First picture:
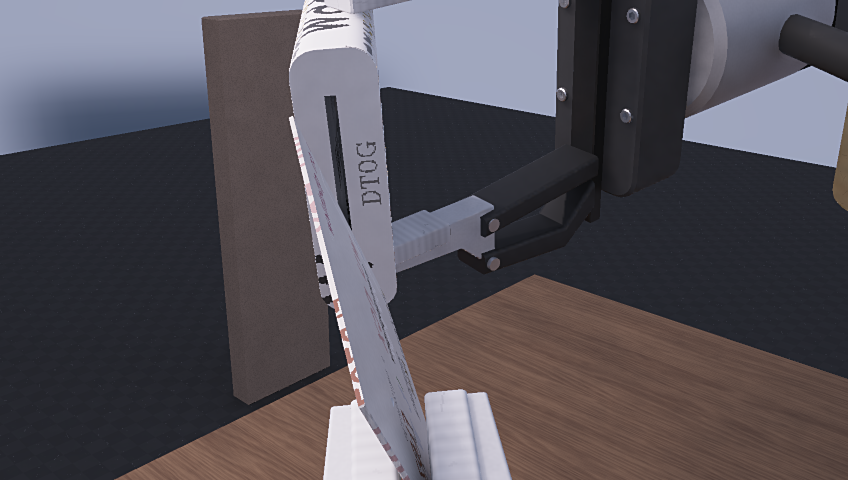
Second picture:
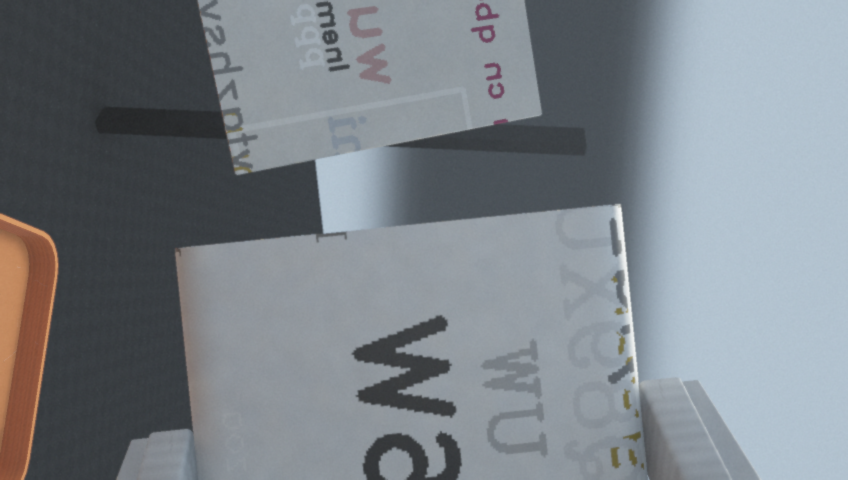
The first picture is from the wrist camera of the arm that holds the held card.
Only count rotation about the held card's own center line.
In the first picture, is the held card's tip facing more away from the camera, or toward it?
Away
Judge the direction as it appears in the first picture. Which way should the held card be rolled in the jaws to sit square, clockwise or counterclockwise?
Clockwise
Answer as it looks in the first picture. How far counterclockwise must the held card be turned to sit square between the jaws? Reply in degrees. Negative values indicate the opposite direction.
-17
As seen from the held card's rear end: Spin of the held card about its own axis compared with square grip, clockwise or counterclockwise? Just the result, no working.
Counterclockwise
